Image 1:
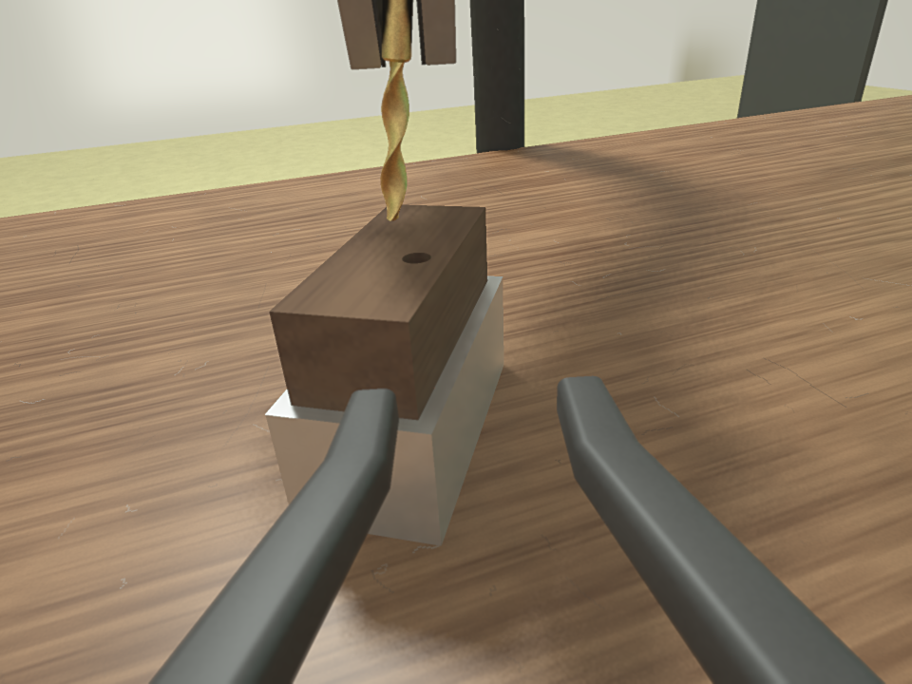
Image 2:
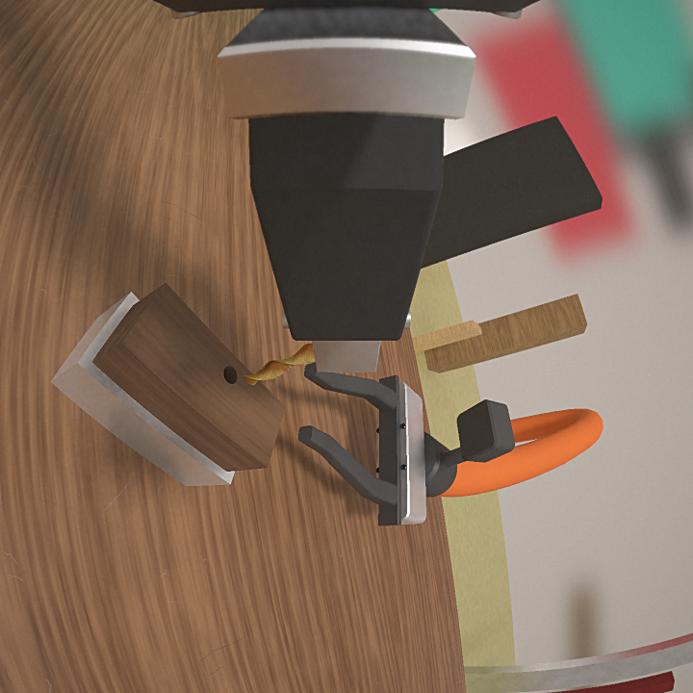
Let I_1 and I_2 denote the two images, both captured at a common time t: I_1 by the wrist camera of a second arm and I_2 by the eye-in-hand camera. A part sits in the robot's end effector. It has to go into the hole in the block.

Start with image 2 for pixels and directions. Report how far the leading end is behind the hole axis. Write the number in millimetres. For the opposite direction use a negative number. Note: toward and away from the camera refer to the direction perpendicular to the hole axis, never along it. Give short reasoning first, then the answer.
Image 2: leading end at (249, 380), hole at (230, 374)
Image 1: leading end at (392, 216), hole at (416, 257)
Let g be the gap along the axis, d the offset away from image 2's camera, and s the offset downward in image 2
s ≈ 4.6 mm
In image 2 it looks 6.8 mm out along the axis: 0.71 g + 0.7 d - 0.01 s = 6.8
In image 1 it looks 11.7 mm out along the axis: 0.93 g - 0.31 d - 0.2 s = 11.7
Solving: g = 12.6 mm, d = -3.0 mm
Answer: -3.0

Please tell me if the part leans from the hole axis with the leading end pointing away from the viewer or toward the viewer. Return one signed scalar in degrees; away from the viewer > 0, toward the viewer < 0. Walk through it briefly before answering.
Leading end at (249, 380)
30 mm back along its center line: (305, 354)
If it were straight, that would be at (305, 363)
The difference has a component of 3.1 px away from the viewer
At about 1.45 px/mm, that's 3.1 / 1.45 = 2.1 mm
Its back end leans asin(2.1 / 30) = 4° that way, so its leading end points toward the viewer
Answer: -4
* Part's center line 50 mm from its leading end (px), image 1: (397, 9)
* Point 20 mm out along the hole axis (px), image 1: (410, 188)
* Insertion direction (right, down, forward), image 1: [0.05, 0.86, 0.50]
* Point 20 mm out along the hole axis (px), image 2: (263, 364)
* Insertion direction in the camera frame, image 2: [-0.85, 0.26, 0.45]
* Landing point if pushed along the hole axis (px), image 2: (229, 386)
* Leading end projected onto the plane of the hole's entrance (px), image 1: (397, 259)
